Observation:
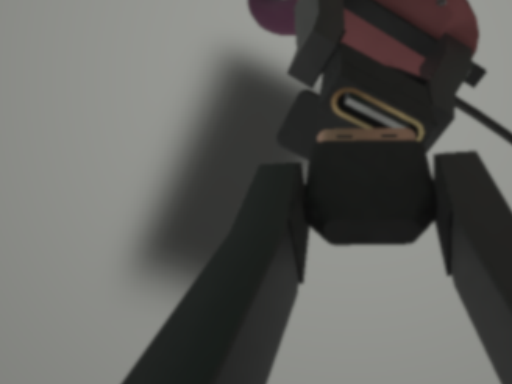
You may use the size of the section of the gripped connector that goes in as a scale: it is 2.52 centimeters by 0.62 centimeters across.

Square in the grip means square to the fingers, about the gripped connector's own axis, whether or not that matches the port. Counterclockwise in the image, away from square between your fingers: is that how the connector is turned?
No

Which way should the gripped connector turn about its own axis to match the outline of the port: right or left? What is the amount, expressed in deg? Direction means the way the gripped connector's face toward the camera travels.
Right, 31 degrees

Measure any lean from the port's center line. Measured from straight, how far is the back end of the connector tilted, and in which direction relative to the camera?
2°, away from the camera

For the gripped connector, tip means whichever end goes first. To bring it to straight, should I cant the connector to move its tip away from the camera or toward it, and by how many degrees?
Tip away from the camera, 2°

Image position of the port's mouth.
(378, 118)

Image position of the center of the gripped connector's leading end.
(366, 138)

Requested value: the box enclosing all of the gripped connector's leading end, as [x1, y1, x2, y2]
[317, 127, 415, 148]

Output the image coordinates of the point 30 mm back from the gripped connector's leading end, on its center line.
(371, 226)

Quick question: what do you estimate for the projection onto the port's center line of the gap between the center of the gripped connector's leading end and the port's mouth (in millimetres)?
9.3 mm

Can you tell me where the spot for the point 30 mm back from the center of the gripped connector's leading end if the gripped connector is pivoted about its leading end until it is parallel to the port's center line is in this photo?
(370, 222)

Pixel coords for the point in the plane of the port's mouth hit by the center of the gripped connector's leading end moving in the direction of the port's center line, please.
(365, 119)

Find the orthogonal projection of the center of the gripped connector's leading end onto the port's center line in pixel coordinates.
(380, 137)

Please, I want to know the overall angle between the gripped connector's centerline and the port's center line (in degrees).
2 degrees
